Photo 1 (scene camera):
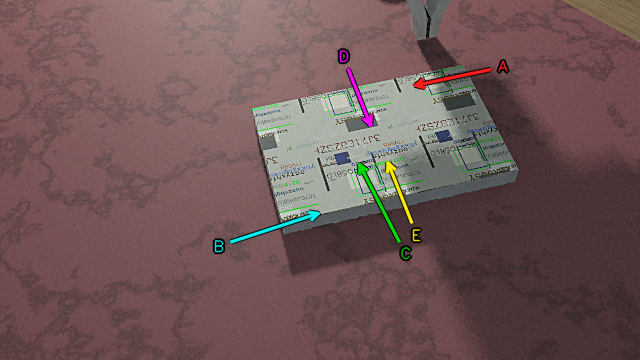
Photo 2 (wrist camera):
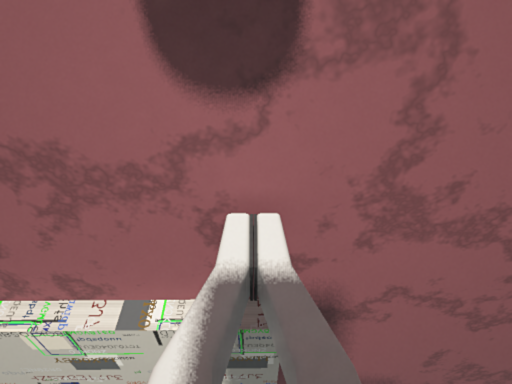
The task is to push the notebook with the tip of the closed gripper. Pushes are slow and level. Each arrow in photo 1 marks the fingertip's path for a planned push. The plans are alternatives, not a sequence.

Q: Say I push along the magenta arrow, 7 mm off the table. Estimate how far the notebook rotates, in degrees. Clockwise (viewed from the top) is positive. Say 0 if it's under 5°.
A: 0

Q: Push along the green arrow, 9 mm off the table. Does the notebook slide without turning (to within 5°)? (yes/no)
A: no
